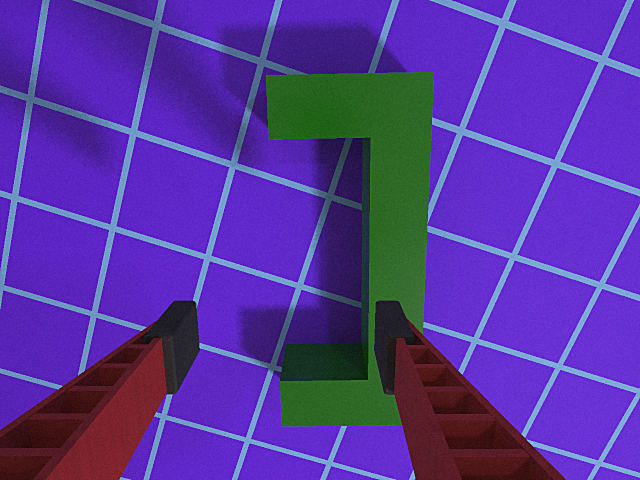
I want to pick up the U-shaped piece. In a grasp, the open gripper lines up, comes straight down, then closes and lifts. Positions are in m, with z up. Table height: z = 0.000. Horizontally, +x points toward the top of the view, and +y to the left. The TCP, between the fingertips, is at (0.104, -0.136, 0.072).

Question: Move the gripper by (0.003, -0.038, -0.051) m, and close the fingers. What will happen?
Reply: It's held firmly, and lifts cleanly.

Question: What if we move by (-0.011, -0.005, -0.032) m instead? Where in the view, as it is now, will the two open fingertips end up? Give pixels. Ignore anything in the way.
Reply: (239, 315) and (378, 315)

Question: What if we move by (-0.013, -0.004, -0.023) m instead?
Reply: (230, 331) and (376, 331)

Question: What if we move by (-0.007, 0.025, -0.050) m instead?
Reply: (170, 287) and (295, 287)
